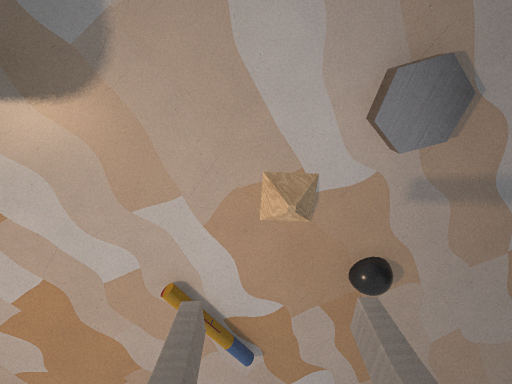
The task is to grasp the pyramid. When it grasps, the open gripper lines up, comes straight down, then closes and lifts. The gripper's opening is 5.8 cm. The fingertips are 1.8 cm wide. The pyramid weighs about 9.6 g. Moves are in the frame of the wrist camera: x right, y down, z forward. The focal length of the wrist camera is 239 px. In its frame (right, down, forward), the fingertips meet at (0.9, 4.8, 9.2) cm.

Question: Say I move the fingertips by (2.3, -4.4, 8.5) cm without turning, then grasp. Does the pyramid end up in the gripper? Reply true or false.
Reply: false

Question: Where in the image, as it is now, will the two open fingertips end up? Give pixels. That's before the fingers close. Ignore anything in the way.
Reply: (259, 197) and (337, 195)

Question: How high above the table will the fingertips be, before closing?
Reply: 2.5 cm
